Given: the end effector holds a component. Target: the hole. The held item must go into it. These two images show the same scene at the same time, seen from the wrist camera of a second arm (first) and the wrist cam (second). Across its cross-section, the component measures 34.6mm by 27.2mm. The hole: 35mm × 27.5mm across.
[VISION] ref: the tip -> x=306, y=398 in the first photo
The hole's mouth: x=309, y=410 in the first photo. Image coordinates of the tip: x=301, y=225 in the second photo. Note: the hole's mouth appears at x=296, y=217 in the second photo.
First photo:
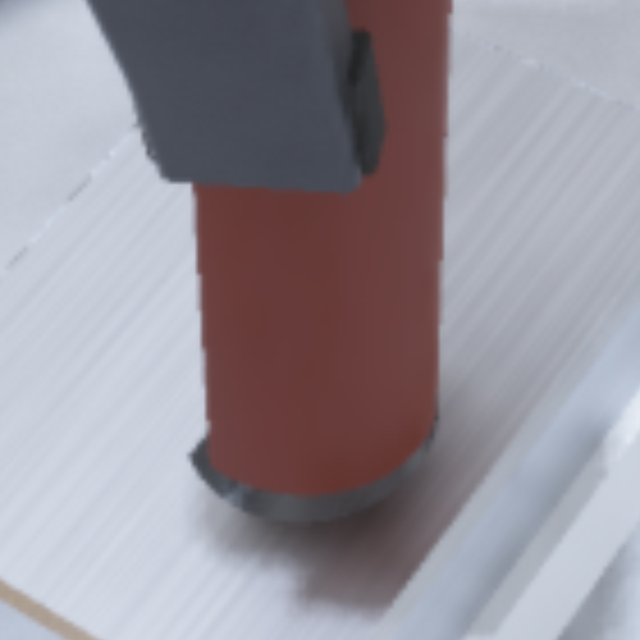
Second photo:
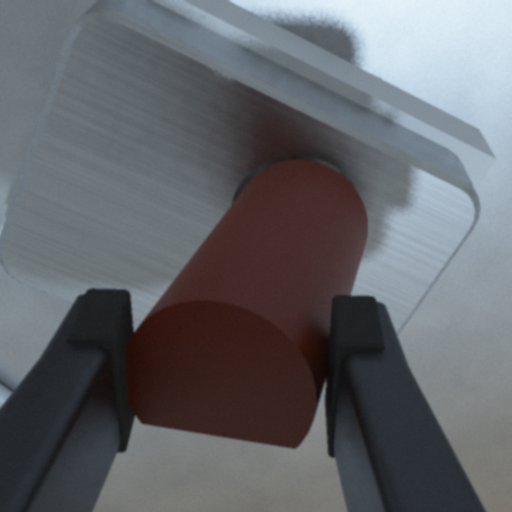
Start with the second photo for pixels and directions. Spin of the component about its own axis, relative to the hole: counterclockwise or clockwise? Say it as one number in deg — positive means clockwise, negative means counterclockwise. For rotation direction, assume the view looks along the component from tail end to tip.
-25
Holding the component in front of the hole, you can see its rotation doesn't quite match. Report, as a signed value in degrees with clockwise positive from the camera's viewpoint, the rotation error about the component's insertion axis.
-25 degrees
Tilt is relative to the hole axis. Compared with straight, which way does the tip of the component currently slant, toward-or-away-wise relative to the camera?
Away from the camera
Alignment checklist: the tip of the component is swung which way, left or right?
right
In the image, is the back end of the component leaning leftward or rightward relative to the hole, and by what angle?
Leftward, 11°
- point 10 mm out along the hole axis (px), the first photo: x=299, y=368
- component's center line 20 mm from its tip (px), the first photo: x=304, y=287
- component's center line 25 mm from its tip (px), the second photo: x=281, y=264
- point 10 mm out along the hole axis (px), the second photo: x=296, y=235
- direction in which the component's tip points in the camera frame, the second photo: [0.20, -0.45, 0.87]
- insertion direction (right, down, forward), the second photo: [0.00, -0.54, 0.84]
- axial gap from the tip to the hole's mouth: 0.005 m
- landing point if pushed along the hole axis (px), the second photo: x=301, y=216
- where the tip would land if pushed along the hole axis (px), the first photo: x=311, y=418
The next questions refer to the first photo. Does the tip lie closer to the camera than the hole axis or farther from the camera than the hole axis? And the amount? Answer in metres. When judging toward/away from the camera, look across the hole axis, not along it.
0.001 m closer
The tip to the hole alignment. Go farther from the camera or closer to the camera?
farther
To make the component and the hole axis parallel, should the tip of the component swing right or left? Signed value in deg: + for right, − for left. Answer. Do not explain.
9
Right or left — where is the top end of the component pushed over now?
It is pushed over to the right.
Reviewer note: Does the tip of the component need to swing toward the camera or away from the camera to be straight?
The tip needs to swing 9° away from the camera.
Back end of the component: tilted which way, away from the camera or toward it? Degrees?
Away from the camera, 9°
